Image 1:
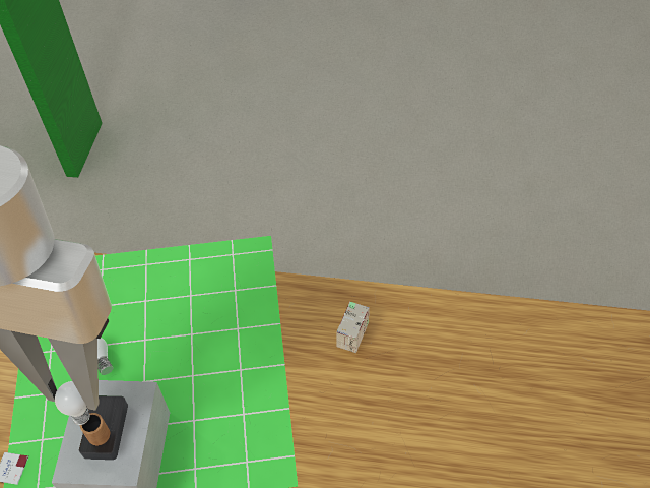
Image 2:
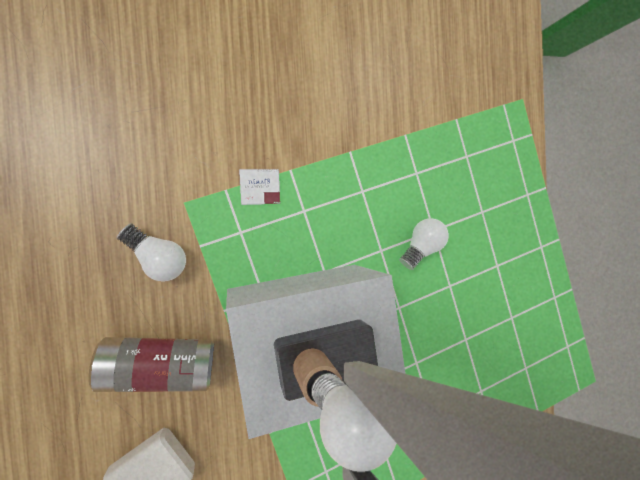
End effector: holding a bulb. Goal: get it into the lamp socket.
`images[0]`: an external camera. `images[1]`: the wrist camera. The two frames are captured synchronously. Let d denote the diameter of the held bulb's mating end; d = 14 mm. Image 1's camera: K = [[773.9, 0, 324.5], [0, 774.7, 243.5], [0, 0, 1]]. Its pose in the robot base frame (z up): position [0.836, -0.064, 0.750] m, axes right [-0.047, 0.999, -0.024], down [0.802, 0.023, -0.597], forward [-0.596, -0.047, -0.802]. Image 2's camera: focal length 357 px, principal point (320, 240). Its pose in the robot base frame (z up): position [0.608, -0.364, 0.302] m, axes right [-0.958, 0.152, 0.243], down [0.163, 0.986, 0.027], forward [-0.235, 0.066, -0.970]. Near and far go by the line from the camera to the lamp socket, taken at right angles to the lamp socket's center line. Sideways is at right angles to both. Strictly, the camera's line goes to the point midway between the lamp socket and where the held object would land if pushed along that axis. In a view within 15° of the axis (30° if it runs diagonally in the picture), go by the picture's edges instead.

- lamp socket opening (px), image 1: (91, 423)
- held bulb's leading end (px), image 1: (81, 417)
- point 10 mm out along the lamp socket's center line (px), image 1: (88, 418)
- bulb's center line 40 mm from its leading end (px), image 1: (69, 391)
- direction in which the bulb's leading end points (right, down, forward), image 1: [0.01, 0.68, 0.73]
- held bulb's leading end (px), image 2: (326, 388)
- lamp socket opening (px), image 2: (323, 386)
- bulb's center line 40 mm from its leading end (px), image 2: (372, 440)
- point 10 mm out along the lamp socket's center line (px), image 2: (328, 396)
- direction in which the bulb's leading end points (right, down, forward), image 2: [-0.35, -0.02, 0.94]
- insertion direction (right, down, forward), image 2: [-0.24, -0.03, 0.97]
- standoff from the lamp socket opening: 12 mm
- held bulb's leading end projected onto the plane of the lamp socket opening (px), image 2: (319, 377)
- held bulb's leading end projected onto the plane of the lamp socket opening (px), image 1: (85, 423)
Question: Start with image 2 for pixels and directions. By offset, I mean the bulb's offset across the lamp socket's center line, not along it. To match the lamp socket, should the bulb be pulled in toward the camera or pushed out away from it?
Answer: Pushed out
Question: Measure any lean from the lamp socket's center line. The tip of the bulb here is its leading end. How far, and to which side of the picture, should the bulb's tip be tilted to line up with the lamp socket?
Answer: 6° to the right
